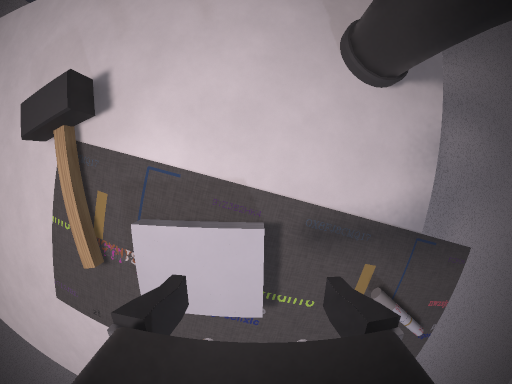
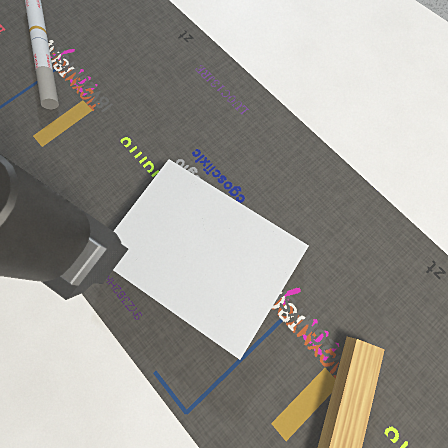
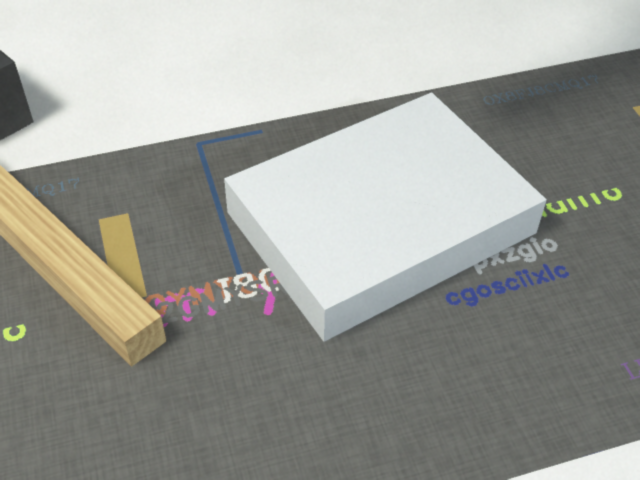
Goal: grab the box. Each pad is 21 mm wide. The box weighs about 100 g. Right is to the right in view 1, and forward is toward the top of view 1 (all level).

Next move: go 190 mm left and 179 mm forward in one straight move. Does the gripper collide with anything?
No
